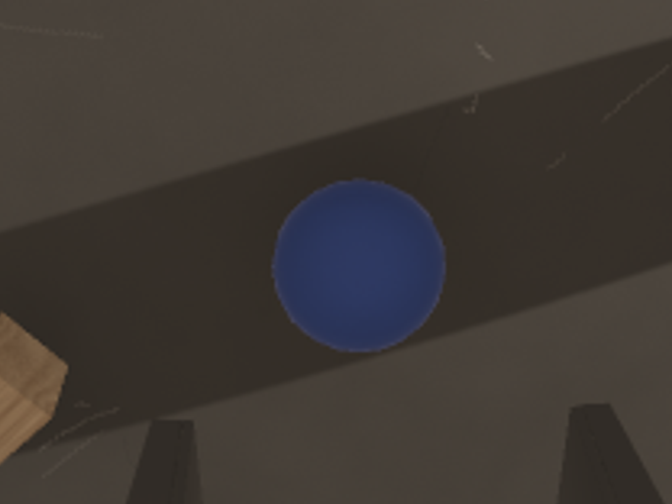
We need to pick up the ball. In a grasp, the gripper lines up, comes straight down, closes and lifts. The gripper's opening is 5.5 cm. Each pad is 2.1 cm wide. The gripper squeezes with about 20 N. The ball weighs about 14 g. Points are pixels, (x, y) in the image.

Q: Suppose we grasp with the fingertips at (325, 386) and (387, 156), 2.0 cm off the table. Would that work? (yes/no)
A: yes
